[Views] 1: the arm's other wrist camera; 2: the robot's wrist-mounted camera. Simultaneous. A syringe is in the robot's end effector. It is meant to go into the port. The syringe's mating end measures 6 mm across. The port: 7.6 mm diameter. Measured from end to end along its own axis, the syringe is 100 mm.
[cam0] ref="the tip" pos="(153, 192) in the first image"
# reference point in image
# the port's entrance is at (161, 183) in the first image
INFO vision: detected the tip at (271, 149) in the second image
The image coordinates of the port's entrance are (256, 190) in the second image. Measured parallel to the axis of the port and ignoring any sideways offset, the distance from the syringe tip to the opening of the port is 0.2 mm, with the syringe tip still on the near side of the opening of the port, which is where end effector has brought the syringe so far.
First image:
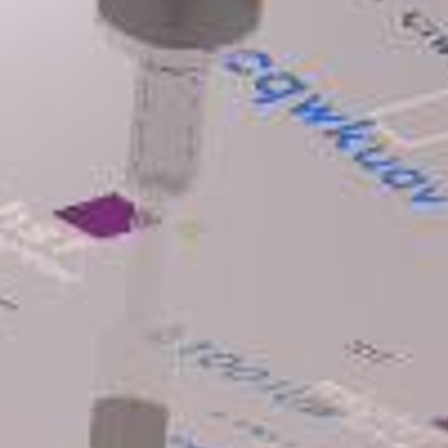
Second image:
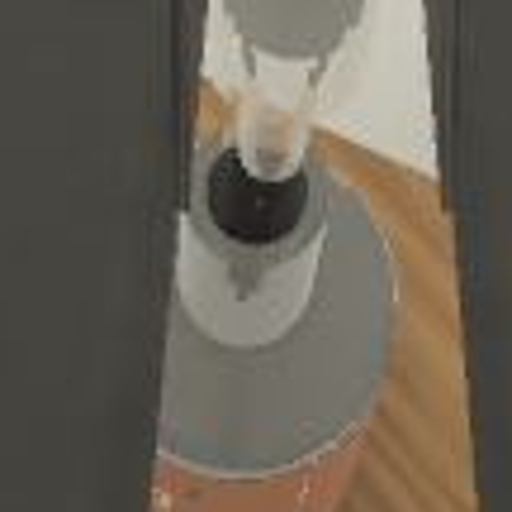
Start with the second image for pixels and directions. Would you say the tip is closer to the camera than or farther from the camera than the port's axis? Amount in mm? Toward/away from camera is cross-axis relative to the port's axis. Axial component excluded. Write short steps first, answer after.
The second image: tip at (271, 149), port at (256, 190)
The first image: tip at (153, 192), port at (161, 183)
Let g be the gap along the axis, d the offset away from the second image's camera, and s the offset to the right in the second image
s ≈ 0.7 mm
In the second image it looks 2.9 mm out along the axis: 0.29 g + 0.96 d - 0.01 s = 2.9
In the first image it looks 1.4 mm out along the axis: 0.89 g + 0.44 d - 0.05 s = 1.4
Solving: g = 0.1 mm, d = 3.0 mm
Answer: 3.0 mm farther
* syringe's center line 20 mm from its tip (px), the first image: (140, 316)
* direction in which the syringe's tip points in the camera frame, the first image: [0.10, -0.92, 0.37]
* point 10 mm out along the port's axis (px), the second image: (262, 146)
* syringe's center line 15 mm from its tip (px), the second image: (281, 79)
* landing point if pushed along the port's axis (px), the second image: (271, 150)
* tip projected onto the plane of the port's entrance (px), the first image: (153, 191)
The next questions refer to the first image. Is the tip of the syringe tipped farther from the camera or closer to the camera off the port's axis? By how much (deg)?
0°
